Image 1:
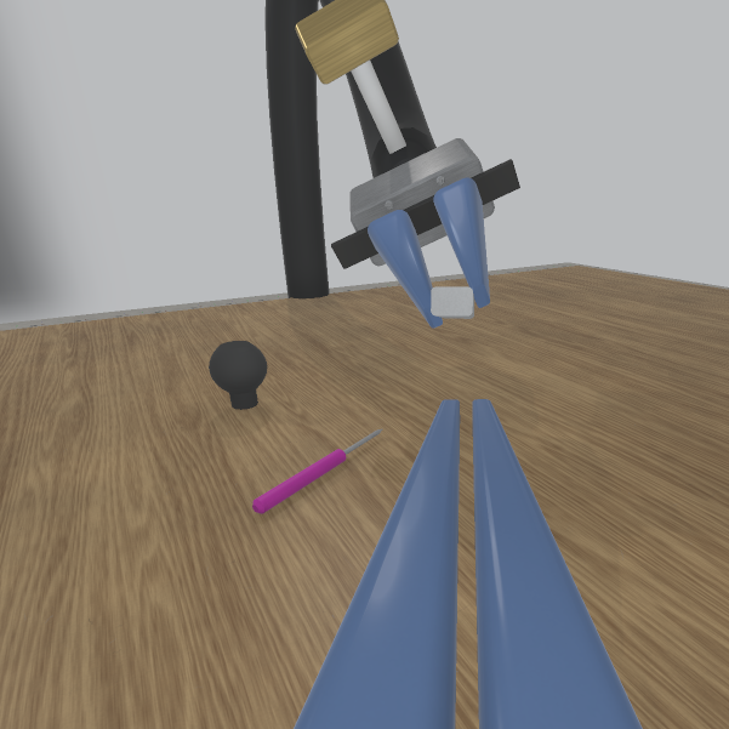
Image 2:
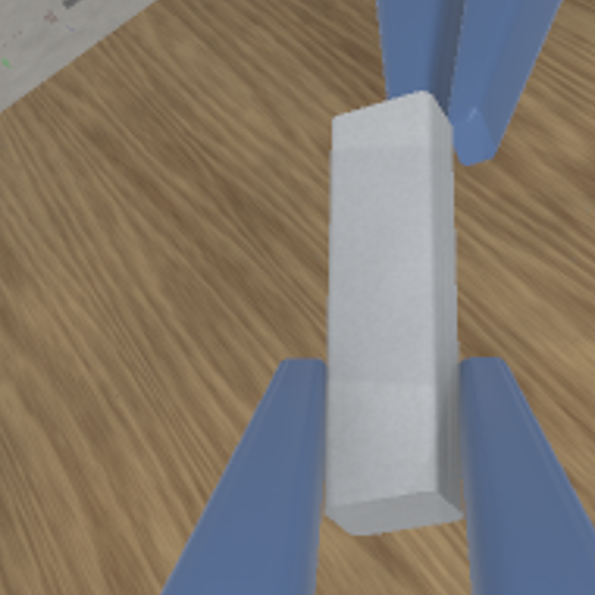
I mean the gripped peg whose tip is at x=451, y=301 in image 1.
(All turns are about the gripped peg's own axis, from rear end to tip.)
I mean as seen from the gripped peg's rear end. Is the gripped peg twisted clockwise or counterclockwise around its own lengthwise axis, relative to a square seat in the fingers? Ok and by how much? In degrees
24° counterclockwise
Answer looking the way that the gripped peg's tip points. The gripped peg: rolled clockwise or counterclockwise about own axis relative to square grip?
counterclockwise
